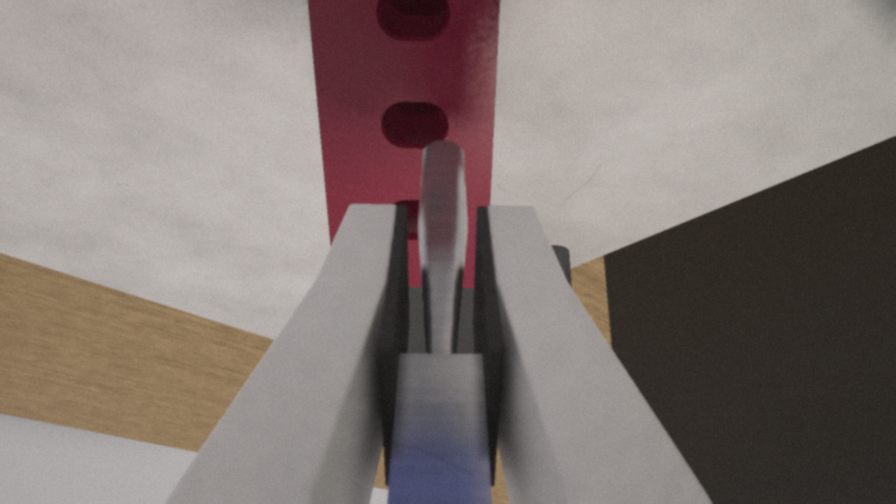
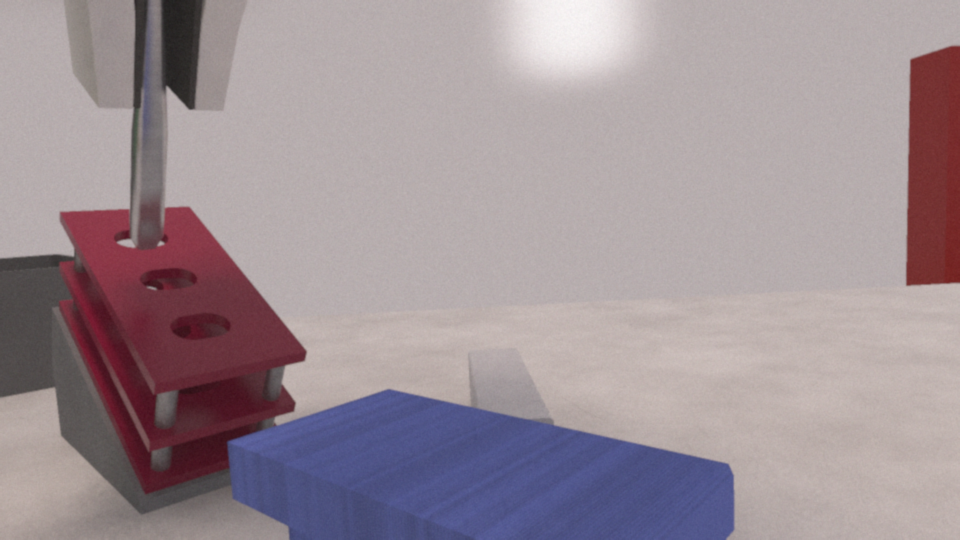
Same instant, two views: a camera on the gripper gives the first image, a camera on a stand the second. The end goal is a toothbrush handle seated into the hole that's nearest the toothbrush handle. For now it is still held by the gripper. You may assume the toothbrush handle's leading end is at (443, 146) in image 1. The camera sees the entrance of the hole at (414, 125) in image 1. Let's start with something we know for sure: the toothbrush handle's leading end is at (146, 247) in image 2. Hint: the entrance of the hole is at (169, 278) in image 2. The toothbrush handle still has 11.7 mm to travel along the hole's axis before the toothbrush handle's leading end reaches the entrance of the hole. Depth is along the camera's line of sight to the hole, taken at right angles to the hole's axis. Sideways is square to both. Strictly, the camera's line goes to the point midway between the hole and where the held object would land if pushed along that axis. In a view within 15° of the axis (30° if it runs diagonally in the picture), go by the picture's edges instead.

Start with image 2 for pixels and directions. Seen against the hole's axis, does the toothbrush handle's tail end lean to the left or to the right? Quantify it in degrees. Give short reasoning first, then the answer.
Leading end at (146, 247)
50 mm back along its center line: (151, 76)
If it were straight, that would be at (158, 77)
The difference has a component of 7.3 px to the left
At about 4.44 px/mm, that's 7.3 / 4.44 = 1.6 mm
Its tail end leans asin(1.6 / 50) = 2° that way, so its leading end points to the right
So: 2 degrees left

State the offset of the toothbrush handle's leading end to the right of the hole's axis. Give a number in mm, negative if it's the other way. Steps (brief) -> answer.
Leading end at (146, 247), hole at (169, 278)
Gap along the axis ≈ 11.7 mm
Pushed straight in, it lands at (143, 281)
Its miss has a component of 25.0 px to the left
Scale that way ≈ 3.71 px/mm
Offset = 25.0 / 3.71 = 6.7 mm
So: -6.7

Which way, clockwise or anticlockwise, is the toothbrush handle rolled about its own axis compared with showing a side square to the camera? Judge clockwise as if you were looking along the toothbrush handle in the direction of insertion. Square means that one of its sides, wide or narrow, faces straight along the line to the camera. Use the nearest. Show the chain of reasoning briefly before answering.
Across its leading end, its midline runs from (136, 248) to (156, 246)
Square to the camera, that would run from (135, 246) to (156, 247)
So it's rolled about 18° anticlockwise
So: Anticlockwise

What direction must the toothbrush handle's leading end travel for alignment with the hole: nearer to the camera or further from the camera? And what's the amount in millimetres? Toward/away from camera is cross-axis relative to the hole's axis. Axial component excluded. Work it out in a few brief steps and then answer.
Image 2: leading end at (146, 247), hole at (169, 278)
Image 1: leading end at (443, 146), hole at (414, 125)
Let g be the gap along the axis, d the offset away from image 2's camera, and s the offset to the right in image 2
s ≈ -6.7 mm
In image 2 it looks 8.6 mm out along the axis: 0.85 g + 0.53 d + 0.01 s = 8.6
In image 1 it looks 3.2 mm out along the axis: 0.38 g + 0.91 d - 0.15 s = 3.2
Solving: g = 11.8 mm, d = -2.5 mm
So: 2.5 mm further

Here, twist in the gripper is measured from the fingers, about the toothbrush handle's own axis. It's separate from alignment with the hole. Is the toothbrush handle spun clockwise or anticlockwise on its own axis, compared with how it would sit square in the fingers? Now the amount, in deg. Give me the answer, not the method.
0 degrees
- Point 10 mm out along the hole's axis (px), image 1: (411, 142)
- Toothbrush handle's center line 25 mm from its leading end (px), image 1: (442, 200)
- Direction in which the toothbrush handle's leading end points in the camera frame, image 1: [0.00, -0.54, 0.84]
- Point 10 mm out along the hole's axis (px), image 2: (171, 250)
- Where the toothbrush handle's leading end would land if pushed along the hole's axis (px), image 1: (445, 126)
